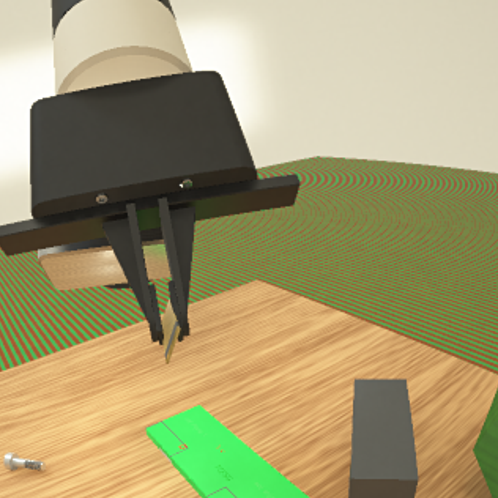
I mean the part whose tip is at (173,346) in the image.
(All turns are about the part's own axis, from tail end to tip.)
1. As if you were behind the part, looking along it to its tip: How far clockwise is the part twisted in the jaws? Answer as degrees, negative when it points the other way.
-27.8
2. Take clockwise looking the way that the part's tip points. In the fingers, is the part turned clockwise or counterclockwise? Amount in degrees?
counterclockwise, 27.8 degrees
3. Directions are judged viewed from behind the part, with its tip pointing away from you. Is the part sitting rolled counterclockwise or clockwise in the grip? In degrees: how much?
counterclockwise, 27.8 degrees
